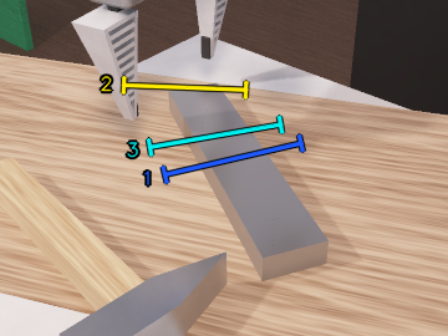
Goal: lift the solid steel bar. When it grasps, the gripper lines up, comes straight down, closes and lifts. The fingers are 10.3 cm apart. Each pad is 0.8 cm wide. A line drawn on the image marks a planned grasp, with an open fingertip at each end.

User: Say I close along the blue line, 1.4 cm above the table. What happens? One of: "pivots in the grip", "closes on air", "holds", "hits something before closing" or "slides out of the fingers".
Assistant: holds
